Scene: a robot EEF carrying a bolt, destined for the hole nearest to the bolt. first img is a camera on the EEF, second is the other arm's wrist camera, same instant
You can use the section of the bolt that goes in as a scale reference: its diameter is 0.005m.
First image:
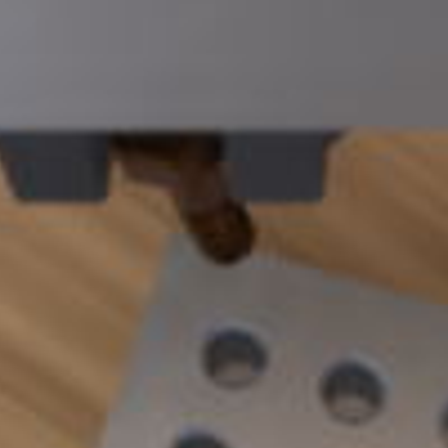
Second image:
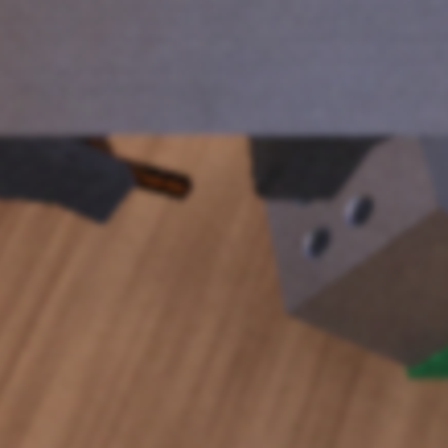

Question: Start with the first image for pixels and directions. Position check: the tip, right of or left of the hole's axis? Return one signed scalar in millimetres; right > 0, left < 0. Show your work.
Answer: Tip at [227, 239], hole at [234, 355]
Gap along the axis ≈ 30.5 mm
Pushed straight in, it lands at [237, 342]
Its miss has a component of 4.4 px right
Scale that way ≈ 10.2 px/mm
Offset = 4.4 / 10.2 = 0.4 mm
Final answer: 0.4
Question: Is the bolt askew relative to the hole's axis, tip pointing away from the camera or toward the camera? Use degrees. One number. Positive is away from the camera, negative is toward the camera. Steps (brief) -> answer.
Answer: Tip at [227, 239]
20 mm back along its center line: [171, 134]
If it were straight, that would be at [218, 146]
The difference has a component of 18.3 px away from the camera
At about 12.91 px/mm, that's 18.3 / 12.91 = 1.4 mm
Its rear end leans asin(1.4 / 20) = 4° that way, so its tip points toward the camera
Final answer: -4
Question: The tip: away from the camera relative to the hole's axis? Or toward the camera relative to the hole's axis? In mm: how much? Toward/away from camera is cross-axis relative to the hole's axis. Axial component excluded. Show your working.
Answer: The first image: tip at [227, 239], hole at [234, 355]
The second image: tip at [183, 187], hole at [317, 242]
Let g be the gap along the axis, d the offset away from the first image's camera, and s the offset to the right in the first image
s ≈ 0.4 mm
In the first image it looks 9.4 mm out along the axis: 0.27 g + 0.96 d = 9.4
In the second image it looks 24.5 mm out along the axis: 0.79 g + 0.19 d + 0.59 s = 24.5
Solving: g = 30.4 mm, d = 1.2 mm
Final answer: away, 1.2 mm
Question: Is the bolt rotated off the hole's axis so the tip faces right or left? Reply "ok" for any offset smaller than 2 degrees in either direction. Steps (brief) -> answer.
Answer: Tip at [227, 239]
20 mm back along its center line: [171, 134]
If it were straight, that would be at [218, 146]
The difference has a component of 45.7 px left
At about 14.02 px/mm, that's 45.7 / 14.02 = 3.3 mm
Its rear end leans asin(3.3 / 20) = 9° that way, so its tip points right
Final answer: right
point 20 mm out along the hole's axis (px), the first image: [228, 293]
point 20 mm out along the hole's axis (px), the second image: [234, 204]
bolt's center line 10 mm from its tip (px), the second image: [140, 175]
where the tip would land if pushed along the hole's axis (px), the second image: [312, 246]
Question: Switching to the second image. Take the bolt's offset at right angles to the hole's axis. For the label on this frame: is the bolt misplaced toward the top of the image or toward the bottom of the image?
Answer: Bottom
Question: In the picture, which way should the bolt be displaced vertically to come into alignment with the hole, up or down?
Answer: Up
